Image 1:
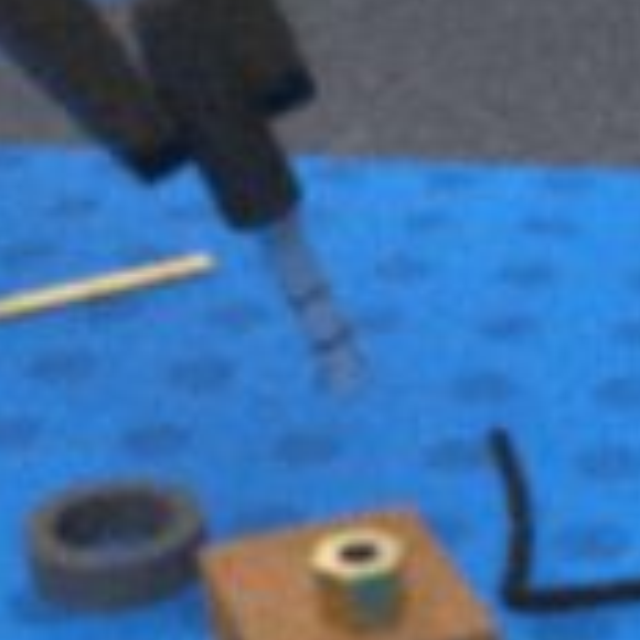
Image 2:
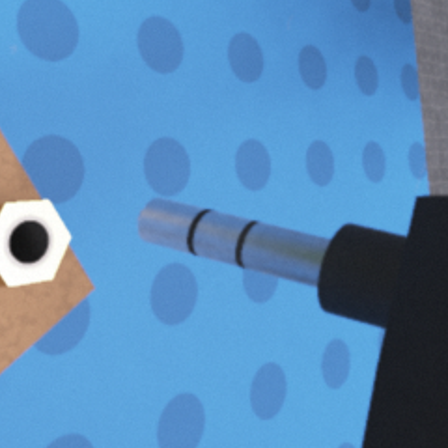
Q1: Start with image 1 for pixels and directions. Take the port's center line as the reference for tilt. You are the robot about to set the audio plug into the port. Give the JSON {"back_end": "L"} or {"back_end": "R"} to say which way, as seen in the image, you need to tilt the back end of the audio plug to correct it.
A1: {"back_end": "R"}
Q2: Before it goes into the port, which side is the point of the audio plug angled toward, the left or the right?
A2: It's angled toward the right.
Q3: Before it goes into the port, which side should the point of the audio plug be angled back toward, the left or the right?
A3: It should be angled back toward the left.
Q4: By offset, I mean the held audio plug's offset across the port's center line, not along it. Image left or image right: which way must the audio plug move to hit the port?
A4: Image left
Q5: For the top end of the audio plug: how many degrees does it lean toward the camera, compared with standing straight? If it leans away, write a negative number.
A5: +5°
